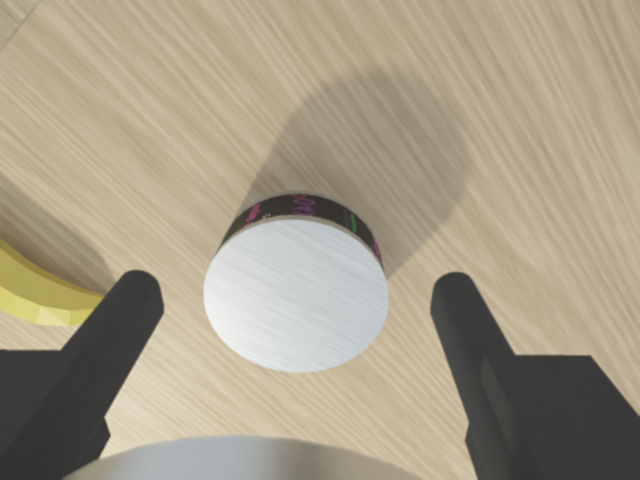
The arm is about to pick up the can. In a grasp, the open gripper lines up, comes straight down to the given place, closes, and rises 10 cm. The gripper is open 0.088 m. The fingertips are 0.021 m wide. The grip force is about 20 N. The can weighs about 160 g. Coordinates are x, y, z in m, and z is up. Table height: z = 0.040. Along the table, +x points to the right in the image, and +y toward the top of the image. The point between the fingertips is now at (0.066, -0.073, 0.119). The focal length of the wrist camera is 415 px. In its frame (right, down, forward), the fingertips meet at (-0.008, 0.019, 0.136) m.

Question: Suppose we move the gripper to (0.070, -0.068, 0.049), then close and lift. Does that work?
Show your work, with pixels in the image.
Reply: Open fingertips: (221, 203) and (407, 203)
Their height above the table: 0.009 m
Way in: clear.
The fingers overlap it by 0.026 m from their tips.
They meet a corner or a slope.
That's too steep for friction to hold.
Answer: No

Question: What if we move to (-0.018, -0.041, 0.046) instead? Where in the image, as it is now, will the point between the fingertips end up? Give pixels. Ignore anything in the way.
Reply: (118, 142)

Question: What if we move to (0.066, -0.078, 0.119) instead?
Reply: (296, 309)

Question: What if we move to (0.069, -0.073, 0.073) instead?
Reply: (309, 235)

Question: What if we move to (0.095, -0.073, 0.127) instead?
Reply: (386, 313)

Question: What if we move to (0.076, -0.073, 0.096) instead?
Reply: (325, 262)

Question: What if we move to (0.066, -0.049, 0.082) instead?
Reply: (301, 187)

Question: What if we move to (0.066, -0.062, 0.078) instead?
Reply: (302, 215)

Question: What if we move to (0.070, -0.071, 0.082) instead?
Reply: (311, 239)
